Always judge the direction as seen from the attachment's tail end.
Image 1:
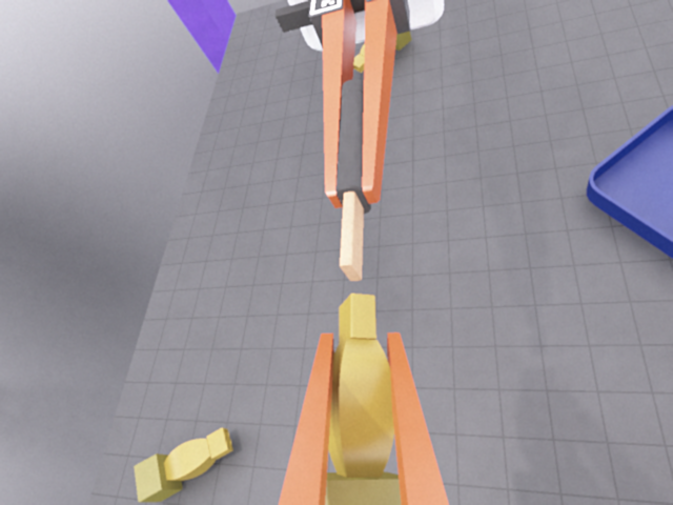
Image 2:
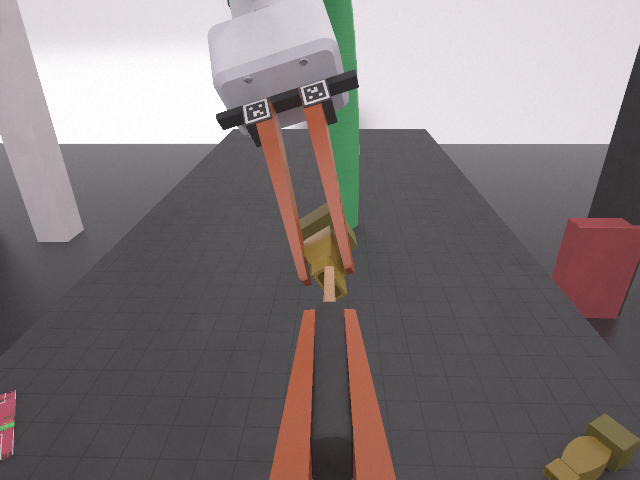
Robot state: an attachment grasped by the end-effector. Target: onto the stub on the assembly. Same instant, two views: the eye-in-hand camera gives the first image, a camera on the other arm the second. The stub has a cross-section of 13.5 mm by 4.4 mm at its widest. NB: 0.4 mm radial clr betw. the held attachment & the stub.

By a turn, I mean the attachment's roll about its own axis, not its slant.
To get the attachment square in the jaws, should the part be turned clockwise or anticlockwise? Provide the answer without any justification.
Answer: Anticlockwise

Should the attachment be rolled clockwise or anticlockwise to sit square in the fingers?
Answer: Anticlockwise
